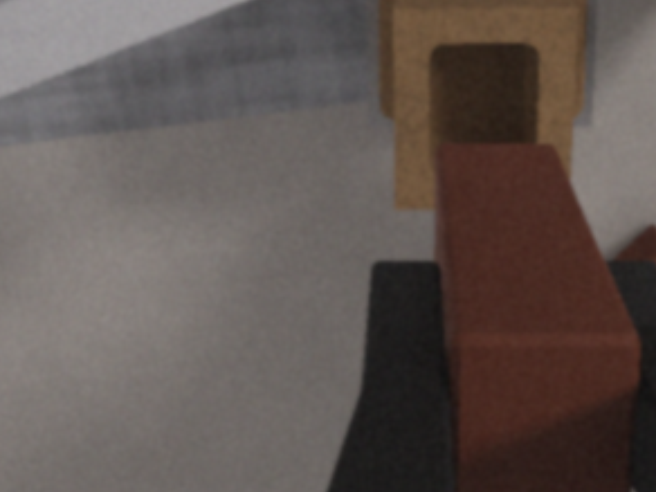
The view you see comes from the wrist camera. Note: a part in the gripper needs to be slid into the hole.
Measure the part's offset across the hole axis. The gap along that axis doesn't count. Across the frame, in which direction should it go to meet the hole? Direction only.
right
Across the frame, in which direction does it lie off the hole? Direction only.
left
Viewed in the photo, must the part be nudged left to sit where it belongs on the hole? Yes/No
No
